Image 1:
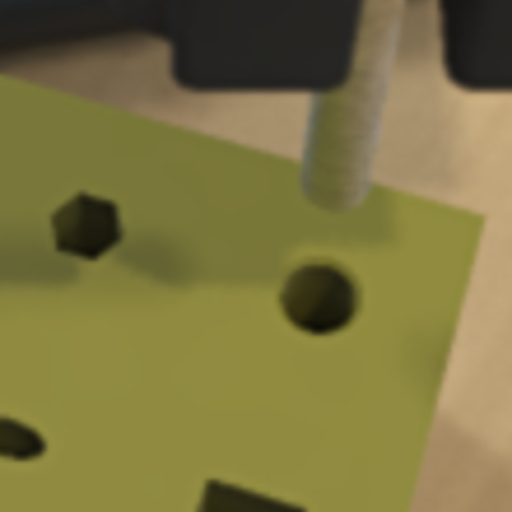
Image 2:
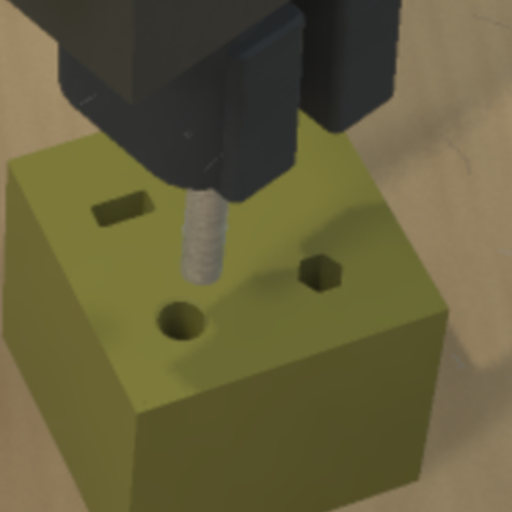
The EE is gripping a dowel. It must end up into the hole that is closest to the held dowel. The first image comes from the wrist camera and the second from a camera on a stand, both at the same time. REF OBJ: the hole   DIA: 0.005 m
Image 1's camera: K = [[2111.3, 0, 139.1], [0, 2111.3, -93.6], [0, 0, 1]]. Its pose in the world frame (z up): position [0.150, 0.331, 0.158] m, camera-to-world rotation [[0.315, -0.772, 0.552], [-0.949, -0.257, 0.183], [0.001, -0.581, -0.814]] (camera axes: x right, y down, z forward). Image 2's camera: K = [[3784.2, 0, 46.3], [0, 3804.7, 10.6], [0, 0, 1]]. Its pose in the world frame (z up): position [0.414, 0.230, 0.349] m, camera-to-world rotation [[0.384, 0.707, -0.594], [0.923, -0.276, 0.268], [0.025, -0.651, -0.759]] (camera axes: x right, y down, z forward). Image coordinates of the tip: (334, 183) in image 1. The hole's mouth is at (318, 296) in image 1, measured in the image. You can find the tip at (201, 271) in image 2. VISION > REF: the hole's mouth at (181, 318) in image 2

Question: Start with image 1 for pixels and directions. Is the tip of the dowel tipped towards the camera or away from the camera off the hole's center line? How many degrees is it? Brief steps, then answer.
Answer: Tip at (334, 183)
10 mm back along its center line: (347, 101)
If it were straight, that would be at (347, 101)
The difference has a component of 0.0 px towards the camera
At about 15.05 px/mm, that's 0.0 / 15.05 = 0.0 mm
Its back end leans asin(0.0 / 10) = 0° that way
=> 0°

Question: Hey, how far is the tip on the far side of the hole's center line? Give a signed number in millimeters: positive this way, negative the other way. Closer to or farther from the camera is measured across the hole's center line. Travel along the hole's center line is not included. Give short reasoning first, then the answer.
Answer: Image 1: tip at (334, 183), hole at (318, 296)
Image 2: tip at (201, 271), hole at (181, 318)
Let g be the gap along the axis, d the offset away from image 1's camera, and s the offset to the right in image 1
s ≈ -0.2 mm
In image 1 it looks 6.8 mm out along the axis: 0.43 g + 0.9 d = 6.8
In image 2 it looks 4.9 mm out along the axis: 0.59 g - 0.66 d - 0.47 s = 4.9
Solving: g = 10.8 mm, d = 2.4 mm
=> 2.4

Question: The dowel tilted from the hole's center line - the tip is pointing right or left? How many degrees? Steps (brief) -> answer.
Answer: Tip at (334, 183)
10 mm back along its center line: (347, 101)
If it were straight, that would be at (347, 101)
The difference has a component of 0.0 px right
At about 17.57 px/mm, that's 0.0 / 17.57 = 0.0 mm
Its back end leans asin(0.0 / 10) = 0° that way
=> 0°

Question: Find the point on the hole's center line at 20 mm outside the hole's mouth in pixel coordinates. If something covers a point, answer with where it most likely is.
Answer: (343, 144)

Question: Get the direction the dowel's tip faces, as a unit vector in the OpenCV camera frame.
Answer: [0.00, 0.58, 0.81]

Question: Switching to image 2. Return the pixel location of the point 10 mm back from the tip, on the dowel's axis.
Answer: (206, 210)

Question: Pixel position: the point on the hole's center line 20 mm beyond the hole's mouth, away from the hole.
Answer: (192, 199)

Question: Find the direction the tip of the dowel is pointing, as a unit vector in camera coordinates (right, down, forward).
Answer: [-0.03, 0.65, 0.76]

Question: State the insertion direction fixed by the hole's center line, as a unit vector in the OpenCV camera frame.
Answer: [-0.03, 0.65, 0.76]

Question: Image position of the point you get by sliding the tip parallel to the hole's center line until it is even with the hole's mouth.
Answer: (195, 334)

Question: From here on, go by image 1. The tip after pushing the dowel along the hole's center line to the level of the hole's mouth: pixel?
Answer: (321, 262)
